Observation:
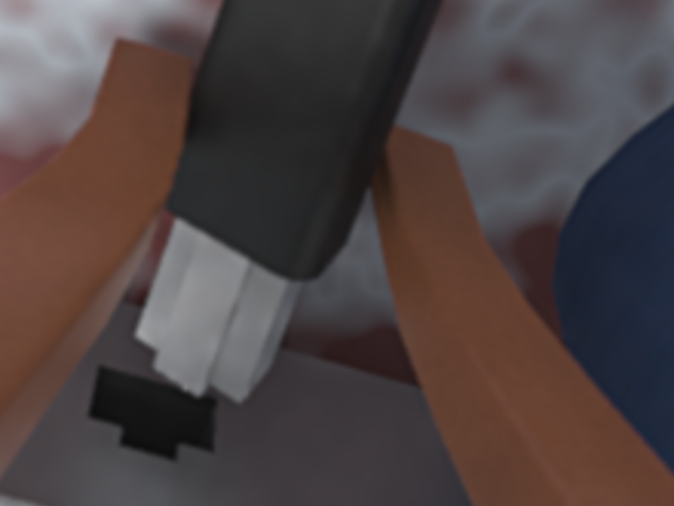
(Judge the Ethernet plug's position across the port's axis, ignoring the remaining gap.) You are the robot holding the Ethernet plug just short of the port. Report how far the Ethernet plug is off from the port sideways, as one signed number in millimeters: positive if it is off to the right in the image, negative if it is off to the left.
+2 mm
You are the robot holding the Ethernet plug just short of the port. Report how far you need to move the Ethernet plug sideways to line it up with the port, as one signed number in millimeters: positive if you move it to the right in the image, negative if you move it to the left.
-2 mm
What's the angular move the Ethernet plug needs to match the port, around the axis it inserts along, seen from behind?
25 degrees counterclockwise
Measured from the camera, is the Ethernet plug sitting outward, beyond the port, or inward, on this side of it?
Outward
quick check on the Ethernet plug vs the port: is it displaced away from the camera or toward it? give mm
away from the camera, 3 mm
